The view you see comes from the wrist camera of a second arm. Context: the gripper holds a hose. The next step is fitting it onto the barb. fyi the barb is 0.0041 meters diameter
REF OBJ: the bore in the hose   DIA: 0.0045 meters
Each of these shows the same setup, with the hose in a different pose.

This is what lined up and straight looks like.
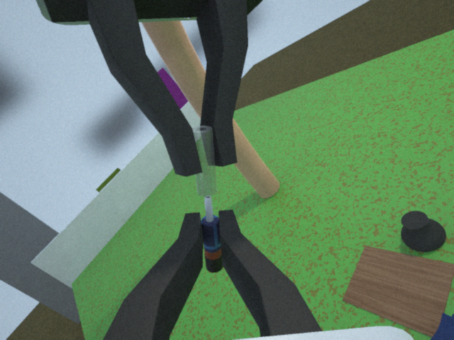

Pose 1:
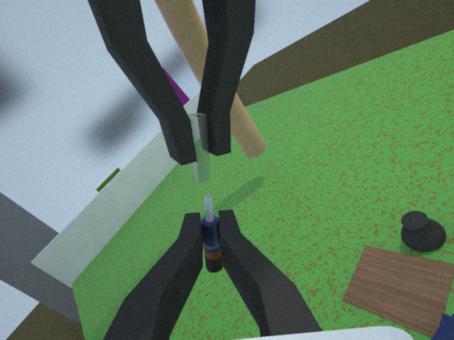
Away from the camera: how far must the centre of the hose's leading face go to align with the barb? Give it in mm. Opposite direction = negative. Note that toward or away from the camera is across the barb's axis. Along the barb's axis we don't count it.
-6.9
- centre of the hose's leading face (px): (200, 178)
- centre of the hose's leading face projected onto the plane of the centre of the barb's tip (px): (202, 190)

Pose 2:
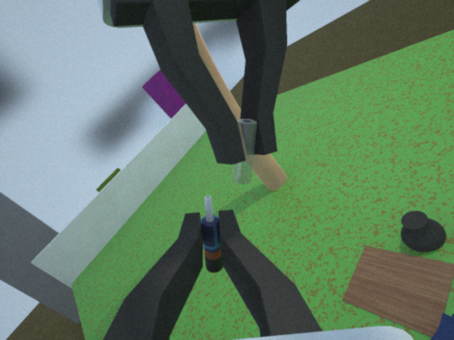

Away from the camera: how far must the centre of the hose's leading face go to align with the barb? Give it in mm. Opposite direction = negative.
-12.5
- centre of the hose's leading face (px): (242, 180)
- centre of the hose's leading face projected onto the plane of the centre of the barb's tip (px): (242, 182)

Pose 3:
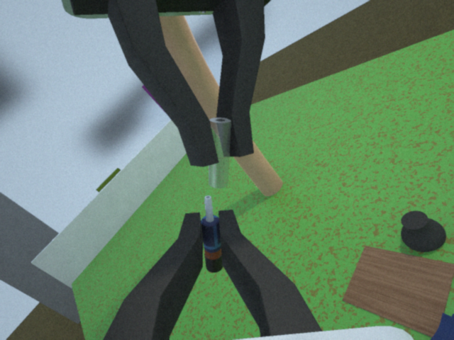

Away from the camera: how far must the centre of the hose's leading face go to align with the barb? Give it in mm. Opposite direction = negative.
-2.4
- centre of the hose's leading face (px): (218, 184)
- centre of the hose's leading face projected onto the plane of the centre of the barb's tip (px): (219, 193)

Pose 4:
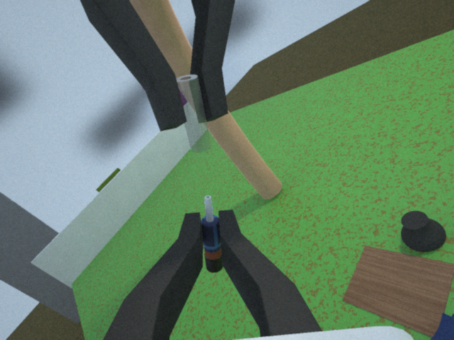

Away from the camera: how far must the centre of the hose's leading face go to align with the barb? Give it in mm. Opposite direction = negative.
-4.2
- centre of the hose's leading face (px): (201, 147)
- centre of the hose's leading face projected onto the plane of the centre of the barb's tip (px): (205, 193)
